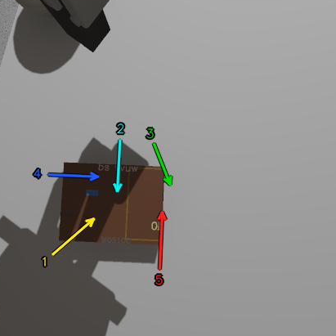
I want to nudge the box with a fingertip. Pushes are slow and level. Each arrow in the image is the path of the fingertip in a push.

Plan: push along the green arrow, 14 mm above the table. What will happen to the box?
It slides, and turns clockwise by about 25° (seen from above).
